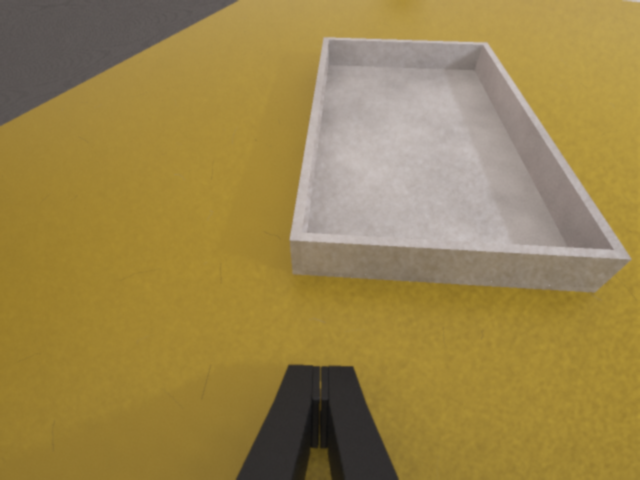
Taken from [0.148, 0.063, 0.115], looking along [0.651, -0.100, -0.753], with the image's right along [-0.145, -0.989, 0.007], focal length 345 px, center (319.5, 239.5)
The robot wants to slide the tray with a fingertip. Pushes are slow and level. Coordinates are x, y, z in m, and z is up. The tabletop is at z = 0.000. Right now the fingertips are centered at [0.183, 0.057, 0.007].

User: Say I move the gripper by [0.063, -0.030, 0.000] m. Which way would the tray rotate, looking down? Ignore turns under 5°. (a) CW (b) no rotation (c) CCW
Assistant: b

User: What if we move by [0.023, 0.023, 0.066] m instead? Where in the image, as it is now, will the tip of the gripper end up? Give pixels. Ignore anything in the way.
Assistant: [188, 174]
